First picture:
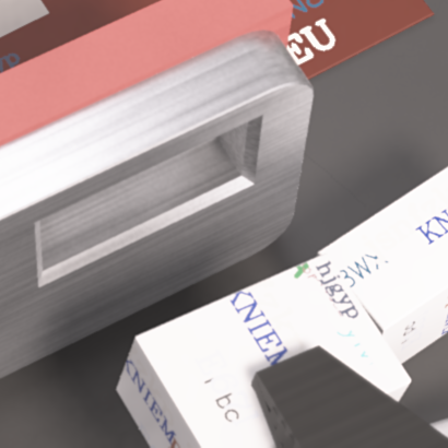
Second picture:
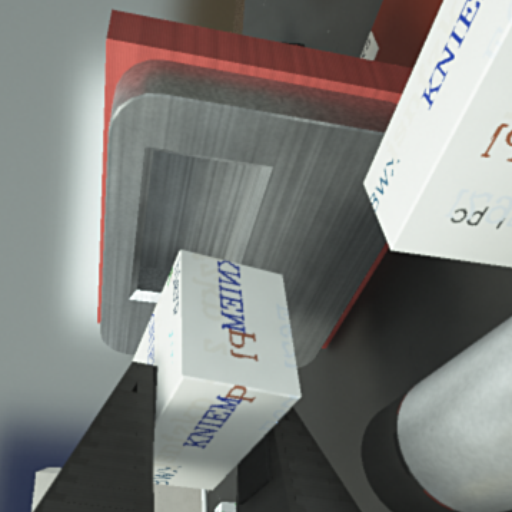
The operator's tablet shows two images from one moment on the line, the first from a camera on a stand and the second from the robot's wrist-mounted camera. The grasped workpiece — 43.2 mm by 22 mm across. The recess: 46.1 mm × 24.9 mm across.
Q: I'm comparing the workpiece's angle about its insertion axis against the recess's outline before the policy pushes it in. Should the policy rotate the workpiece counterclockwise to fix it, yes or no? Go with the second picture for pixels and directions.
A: Yes.
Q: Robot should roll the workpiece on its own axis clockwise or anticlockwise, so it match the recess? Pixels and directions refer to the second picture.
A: anticlockwise
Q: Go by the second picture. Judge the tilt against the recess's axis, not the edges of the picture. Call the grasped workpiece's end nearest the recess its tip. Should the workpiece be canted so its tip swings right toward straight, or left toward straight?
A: Right
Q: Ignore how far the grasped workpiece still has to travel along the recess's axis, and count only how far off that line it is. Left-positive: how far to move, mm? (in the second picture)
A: 1 mm
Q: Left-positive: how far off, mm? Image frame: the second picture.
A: -1 mm
